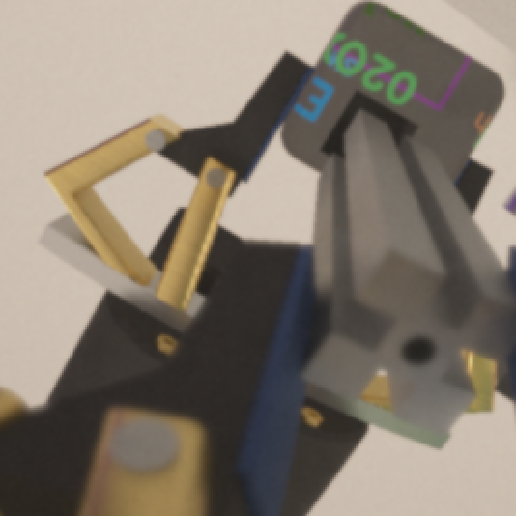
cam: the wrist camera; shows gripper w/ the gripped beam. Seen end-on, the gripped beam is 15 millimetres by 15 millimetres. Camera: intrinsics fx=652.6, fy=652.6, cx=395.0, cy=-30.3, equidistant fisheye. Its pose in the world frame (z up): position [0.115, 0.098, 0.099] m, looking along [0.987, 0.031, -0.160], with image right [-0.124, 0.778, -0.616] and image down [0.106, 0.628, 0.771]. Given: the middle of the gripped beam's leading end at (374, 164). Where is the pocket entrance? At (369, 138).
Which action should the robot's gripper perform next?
It's lined up and straight, so push it straight in.

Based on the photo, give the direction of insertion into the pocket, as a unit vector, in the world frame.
[1.00, -0.02, -0.08]

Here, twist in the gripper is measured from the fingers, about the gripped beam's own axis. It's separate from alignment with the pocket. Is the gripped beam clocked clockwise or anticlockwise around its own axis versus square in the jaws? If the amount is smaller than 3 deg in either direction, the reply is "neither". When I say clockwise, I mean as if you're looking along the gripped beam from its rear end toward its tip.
Clockwise

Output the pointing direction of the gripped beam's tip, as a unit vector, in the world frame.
[1.00, -0.02, -0.08]

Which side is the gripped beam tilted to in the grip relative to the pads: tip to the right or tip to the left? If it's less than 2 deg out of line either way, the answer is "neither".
Left

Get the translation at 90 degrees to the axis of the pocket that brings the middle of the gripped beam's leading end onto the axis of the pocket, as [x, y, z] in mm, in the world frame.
[0.0, 0.0, 0.0]
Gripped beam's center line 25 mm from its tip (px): (385, 210)
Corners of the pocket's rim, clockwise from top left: (356, 89), (419, 125), (381, 185), (319, 150)
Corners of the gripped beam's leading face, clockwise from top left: (360, 108), (432, 149), (389, 217), (317, 178)
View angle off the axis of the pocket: 13 deg

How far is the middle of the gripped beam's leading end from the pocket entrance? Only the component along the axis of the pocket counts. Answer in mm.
Unclear from nearly end-on: probably 17 to 32 mm. A side view would help.
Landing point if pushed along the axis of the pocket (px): (369, 138)
